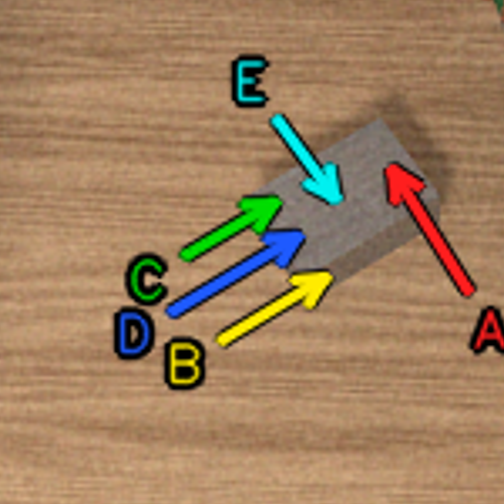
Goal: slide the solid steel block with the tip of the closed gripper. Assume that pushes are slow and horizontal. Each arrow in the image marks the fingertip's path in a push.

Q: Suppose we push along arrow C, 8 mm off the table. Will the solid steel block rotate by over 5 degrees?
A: Yes.
